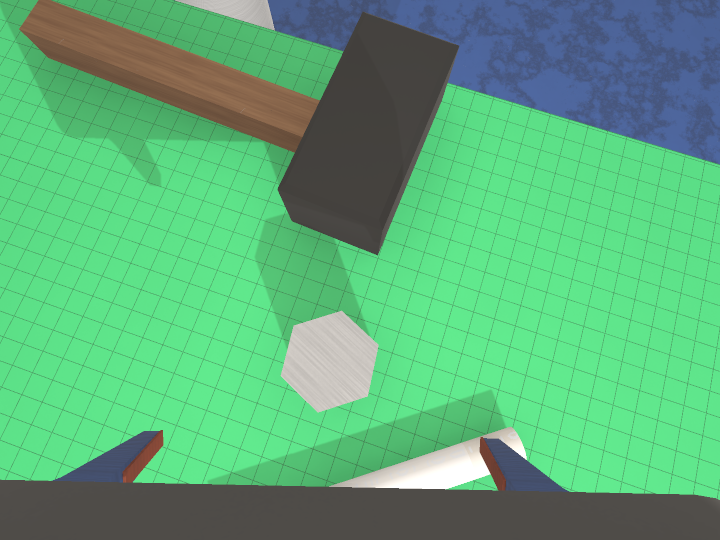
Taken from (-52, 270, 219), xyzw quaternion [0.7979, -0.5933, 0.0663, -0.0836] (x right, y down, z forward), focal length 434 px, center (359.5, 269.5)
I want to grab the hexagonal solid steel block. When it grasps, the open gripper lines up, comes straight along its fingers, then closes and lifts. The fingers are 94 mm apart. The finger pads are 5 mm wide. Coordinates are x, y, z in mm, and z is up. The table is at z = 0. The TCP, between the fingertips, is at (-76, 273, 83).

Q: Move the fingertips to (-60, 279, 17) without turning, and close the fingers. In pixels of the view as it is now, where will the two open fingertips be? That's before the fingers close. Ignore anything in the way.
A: (228, 373) and (435, 377)

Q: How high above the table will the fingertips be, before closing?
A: 17 mm

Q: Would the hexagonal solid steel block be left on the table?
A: No.
